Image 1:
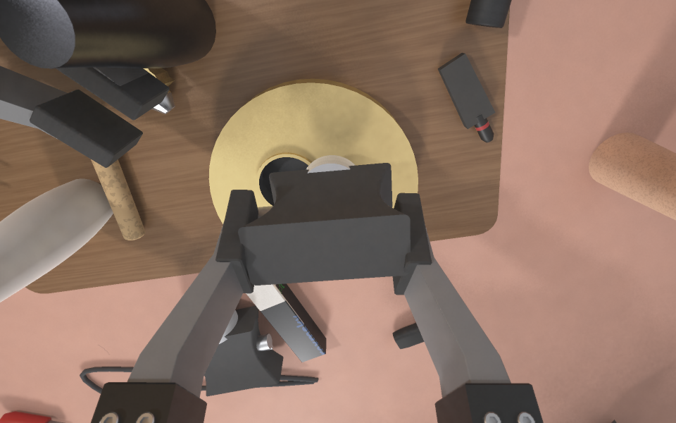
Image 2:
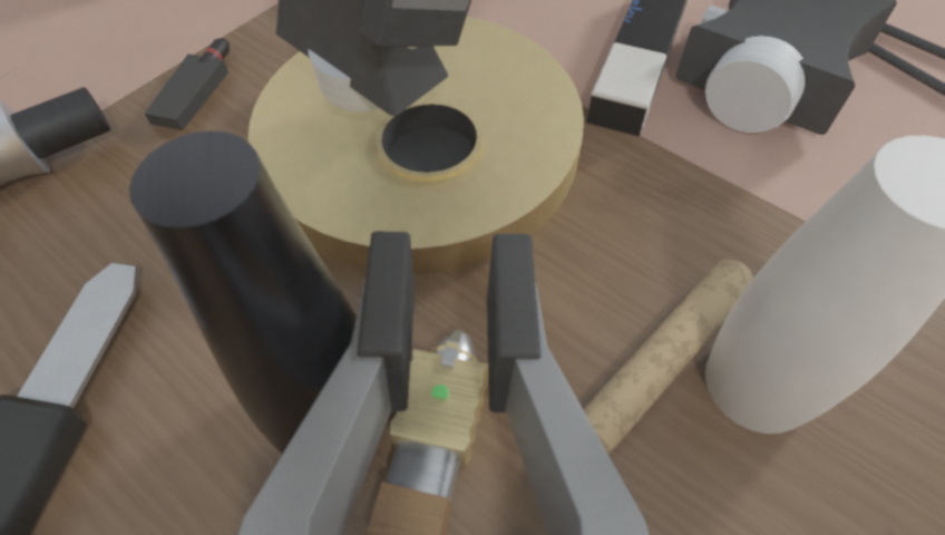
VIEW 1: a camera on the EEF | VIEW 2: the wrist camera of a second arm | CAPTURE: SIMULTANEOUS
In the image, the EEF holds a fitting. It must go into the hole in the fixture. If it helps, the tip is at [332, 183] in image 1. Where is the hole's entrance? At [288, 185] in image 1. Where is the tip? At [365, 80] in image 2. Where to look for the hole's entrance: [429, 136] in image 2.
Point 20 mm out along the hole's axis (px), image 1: [283, 202]
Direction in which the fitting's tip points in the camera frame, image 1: [0.02, -0.44, 0.90]
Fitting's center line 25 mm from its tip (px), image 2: [349, 8]
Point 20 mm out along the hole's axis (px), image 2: [424, 85]
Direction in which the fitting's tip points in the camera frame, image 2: [0.03, 0.52, 0.86]
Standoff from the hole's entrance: 11 mm
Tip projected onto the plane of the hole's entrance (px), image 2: [371, 108]
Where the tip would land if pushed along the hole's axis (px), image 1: [332, 174]
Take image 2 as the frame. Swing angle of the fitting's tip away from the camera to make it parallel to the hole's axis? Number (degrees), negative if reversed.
-2
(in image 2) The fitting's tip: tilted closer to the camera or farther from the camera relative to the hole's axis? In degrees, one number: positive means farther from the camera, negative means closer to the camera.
2
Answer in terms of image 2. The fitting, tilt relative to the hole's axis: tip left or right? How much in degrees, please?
Right, 1°
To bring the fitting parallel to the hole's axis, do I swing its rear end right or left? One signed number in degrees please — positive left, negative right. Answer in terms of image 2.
-1
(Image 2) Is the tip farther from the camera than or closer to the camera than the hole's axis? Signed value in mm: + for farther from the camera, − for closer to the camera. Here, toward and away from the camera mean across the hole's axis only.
16
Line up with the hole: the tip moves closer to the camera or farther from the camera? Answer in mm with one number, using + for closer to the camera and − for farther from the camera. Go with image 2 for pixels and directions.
16
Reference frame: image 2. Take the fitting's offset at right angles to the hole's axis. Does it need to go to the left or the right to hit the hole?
right
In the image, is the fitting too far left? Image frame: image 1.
No
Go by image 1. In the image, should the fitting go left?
Yes
